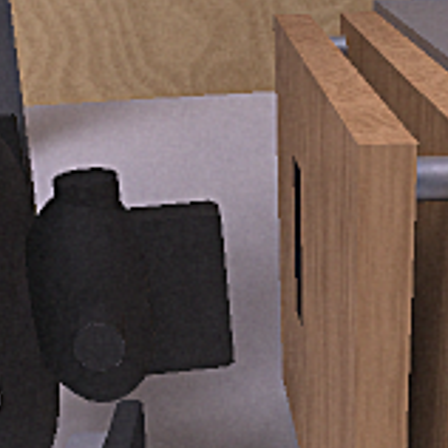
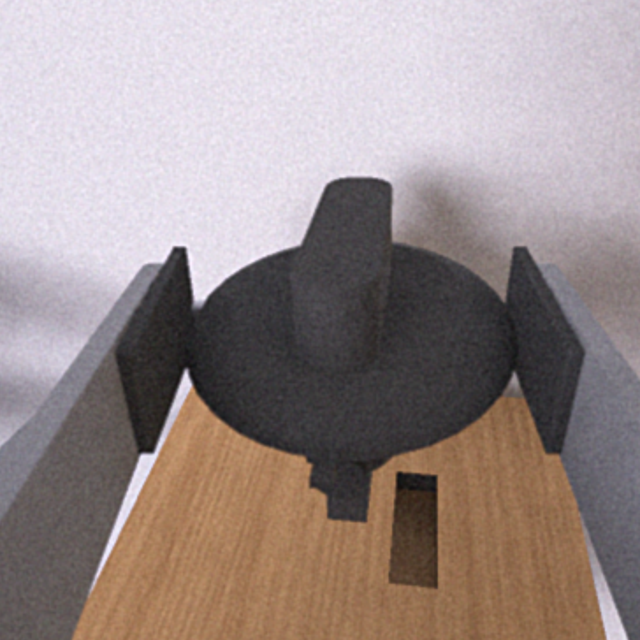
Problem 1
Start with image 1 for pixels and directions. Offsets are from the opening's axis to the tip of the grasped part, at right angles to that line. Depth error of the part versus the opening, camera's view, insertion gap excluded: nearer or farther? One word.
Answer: nearer
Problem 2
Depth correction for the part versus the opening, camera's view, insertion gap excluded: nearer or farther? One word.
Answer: farther
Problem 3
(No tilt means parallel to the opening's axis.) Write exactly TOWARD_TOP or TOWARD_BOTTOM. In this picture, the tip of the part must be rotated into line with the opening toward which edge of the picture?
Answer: TOWARD_BOTTOM
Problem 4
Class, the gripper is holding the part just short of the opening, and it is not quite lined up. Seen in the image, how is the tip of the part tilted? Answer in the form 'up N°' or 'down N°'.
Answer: up 3°
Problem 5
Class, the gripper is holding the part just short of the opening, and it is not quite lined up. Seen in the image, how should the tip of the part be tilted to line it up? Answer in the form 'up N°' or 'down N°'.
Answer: down 3°
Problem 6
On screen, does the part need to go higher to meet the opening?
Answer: Yes
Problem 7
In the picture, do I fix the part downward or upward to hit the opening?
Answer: Fix it upward in the picture.
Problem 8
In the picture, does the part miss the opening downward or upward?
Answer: It misses downward in the picture.
